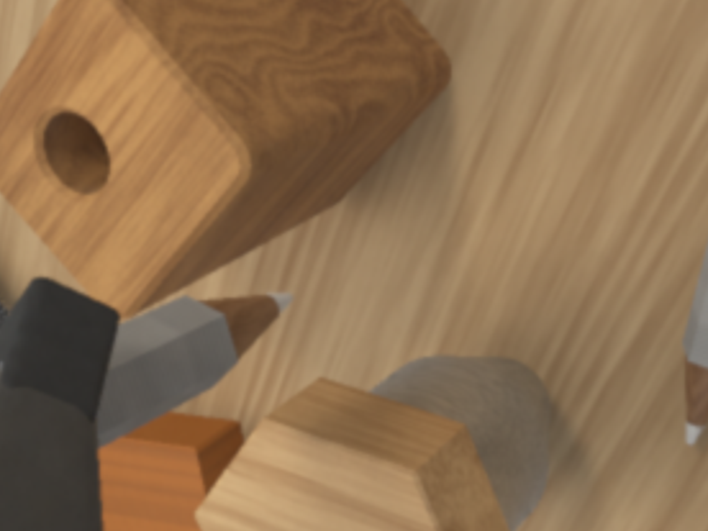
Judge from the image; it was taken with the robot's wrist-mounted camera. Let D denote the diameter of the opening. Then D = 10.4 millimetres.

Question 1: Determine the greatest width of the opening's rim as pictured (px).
89
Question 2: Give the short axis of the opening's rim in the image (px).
60
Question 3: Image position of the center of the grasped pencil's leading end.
[289, 297]
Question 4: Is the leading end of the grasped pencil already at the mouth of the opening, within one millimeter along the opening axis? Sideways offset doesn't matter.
no
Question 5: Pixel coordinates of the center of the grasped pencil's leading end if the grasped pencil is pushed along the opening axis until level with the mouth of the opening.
[331, 271]
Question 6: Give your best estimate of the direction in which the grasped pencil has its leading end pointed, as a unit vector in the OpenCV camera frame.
[0.49, -0.39, 0.78]
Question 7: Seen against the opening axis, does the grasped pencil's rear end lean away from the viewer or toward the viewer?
away
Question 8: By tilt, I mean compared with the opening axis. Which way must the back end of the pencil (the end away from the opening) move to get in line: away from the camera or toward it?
Toward it
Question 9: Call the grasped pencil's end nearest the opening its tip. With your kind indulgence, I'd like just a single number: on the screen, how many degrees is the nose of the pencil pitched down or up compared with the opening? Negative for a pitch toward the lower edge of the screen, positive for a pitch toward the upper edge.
-3°
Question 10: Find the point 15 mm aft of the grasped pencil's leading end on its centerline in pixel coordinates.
[200, 340]
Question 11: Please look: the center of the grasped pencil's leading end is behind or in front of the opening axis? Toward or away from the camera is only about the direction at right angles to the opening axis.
in front
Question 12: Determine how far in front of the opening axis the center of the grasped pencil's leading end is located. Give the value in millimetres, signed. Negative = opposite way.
28.2
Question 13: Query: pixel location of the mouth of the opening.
[72, 155]
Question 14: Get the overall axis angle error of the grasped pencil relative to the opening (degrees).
4
